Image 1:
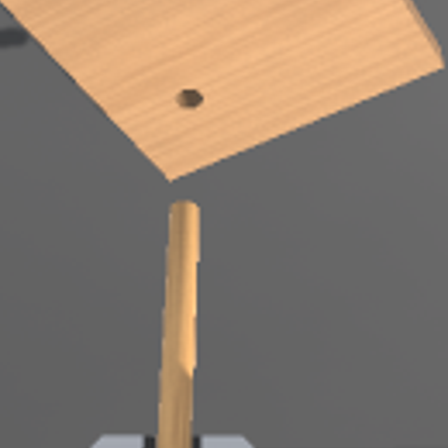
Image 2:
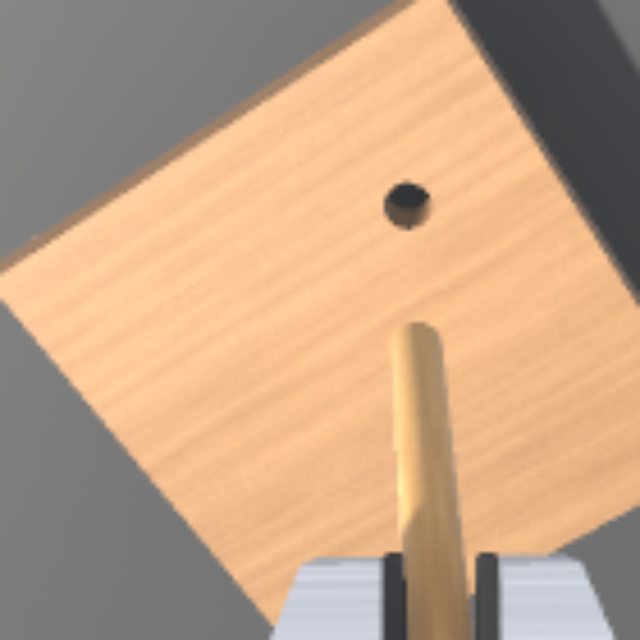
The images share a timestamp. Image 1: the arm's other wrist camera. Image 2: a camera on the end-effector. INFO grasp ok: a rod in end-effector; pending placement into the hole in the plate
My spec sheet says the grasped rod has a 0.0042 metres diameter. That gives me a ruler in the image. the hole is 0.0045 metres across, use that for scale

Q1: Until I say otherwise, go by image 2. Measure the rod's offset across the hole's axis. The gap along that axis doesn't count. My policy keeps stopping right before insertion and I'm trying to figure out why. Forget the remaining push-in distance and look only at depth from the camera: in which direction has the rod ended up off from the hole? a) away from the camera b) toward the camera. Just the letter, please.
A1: a
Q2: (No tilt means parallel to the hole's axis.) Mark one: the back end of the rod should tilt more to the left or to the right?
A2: left
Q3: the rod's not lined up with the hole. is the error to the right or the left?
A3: to the right
